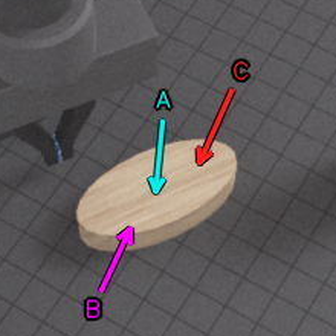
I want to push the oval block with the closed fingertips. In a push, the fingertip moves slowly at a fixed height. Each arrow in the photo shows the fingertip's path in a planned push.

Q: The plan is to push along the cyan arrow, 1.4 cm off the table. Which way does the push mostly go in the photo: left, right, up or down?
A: down

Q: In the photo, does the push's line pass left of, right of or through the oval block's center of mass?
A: Through it

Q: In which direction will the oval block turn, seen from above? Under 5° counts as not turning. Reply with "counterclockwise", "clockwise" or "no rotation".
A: no rotation
